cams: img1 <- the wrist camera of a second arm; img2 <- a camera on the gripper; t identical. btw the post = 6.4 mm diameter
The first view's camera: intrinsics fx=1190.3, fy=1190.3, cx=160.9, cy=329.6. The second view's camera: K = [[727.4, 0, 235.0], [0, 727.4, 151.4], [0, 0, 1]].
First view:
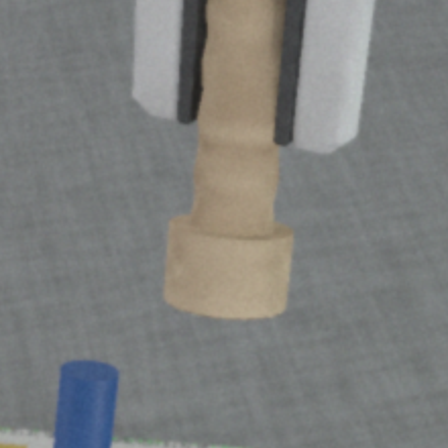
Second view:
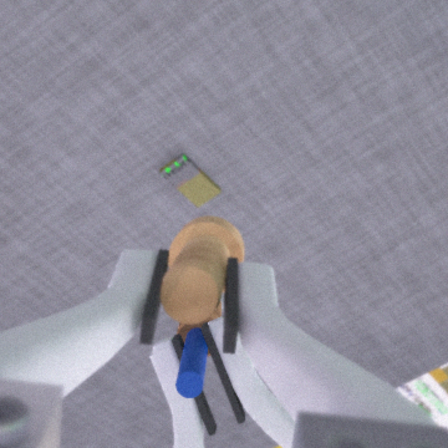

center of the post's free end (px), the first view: (90, 370)
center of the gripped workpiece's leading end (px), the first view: (224, 302)
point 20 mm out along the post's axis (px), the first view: (108, 189)
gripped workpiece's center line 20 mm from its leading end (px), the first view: (238, 150)
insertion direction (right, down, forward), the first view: [-0.11, 0.94, 0.31]
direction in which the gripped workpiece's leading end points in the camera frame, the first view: [-0.07, 0.96, 0.29]
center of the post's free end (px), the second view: (189, 384)
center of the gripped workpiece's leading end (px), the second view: (209, 250)
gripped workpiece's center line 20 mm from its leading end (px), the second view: (200, 269)
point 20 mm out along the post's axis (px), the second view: (183, 422)
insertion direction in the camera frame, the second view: [0.00, -0.06, 1.00]
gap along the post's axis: 1 mm
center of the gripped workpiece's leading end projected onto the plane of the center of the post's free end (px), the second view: (209, 249)
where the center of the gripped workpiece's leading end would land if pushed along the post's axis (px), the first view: (223, 311)

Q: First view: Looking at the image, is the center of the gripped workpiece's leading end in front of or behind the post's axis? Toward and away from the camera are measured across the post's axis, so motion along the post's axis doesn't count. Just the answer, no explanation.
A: behind

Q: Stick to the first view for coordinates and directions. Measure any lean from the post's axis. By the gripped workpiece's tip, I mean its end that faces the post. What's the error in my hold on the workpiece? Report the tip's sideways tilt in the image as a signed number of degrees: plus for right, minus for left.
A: 2°

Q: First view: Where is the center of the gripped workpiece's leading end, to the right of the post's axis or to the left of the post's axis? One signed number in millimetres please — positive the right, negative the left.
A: +15

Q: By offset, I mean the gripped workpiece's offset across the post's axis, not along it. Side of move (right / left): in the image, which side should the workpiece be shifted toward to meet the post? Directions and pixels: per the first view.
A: Left

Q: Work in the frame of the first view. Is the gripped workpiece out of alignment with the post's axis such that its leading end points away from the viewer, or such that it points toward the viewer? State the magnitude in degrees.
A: 1° toward
